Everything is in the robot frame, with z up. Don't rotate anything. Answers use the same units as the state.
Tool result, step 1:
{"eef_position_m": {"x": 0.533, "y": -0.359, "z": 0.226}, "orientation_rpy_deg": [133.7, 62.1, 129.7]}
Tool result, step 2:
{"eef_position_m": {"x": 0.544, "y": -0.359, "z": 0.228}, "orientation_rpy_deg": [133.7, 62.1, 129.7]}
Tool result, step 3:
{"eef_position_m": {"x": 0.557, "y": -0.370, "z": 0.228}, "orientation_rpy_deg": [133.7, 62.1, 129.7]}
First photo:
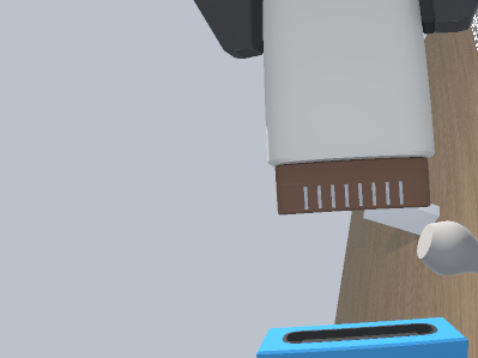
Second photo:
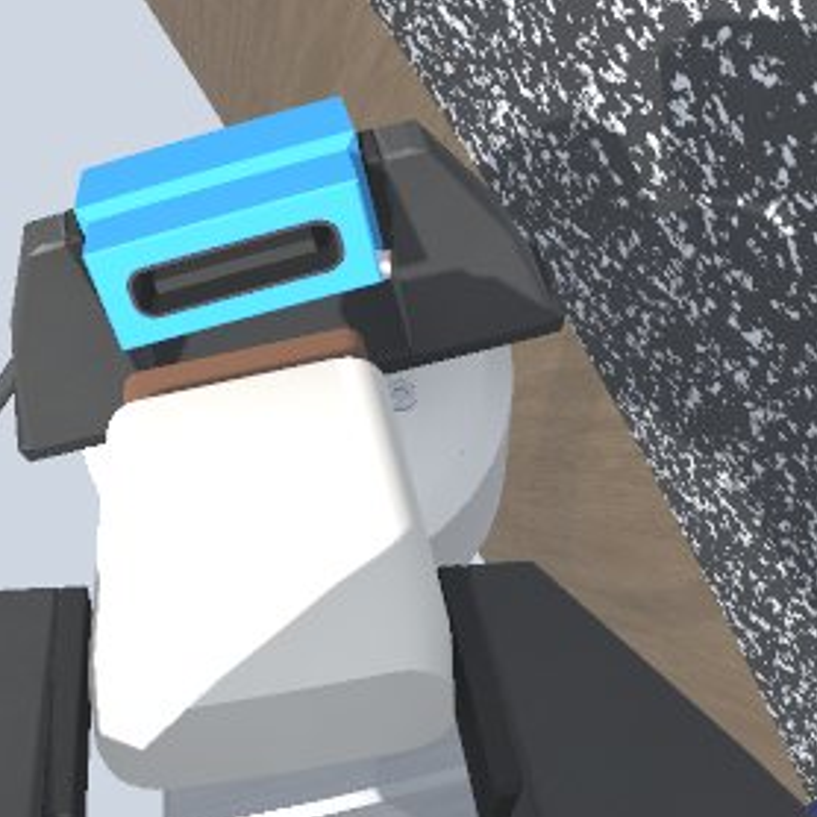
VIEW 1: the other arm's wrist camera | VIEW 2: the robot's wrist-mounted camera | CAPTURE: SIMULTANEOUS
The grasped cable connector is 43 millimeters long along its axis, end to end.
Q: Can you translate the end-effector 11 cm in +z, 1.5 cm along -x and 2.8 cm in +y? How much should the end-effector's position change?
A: {"x": -0.015, "y": 0.028, "z": 0.110}
